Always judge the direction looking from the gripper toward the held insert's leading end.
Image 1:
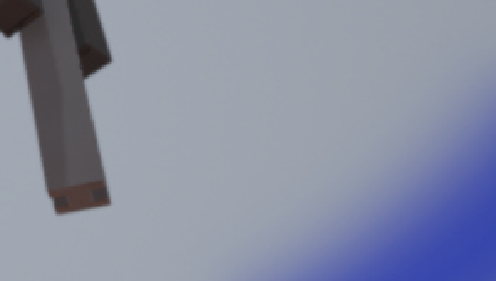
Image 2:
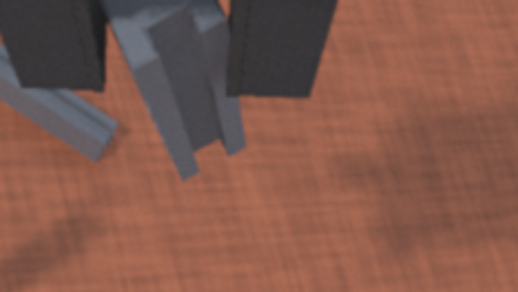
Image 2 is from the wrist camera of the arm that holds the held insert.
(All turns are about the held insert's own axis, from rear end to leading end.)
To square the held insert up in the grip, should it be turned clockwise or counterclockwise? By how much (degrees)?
28 degrees clockwise
